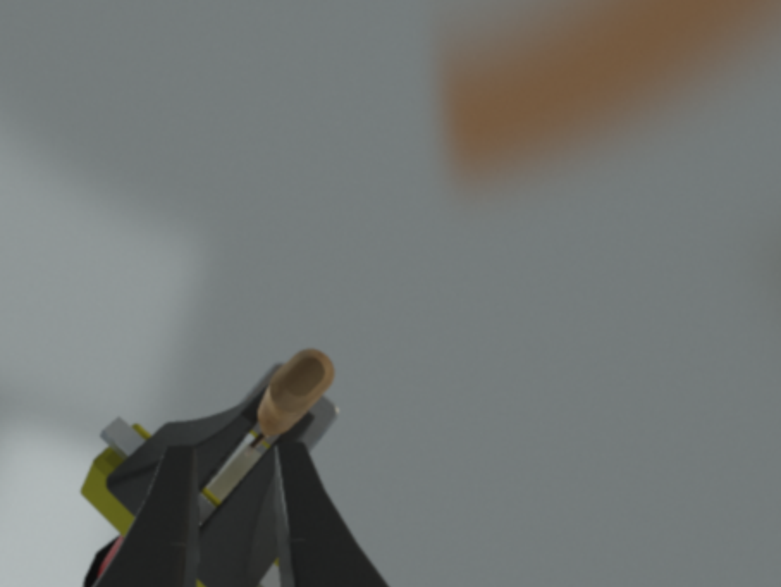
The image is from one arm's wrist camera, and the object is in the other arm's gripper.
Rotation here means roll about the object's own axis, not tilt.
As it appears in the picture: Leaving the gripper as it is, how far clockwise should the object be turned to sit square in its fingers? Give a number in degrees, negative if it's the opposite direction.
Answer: -4.8
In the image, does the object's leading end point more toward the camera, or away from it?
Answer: toward
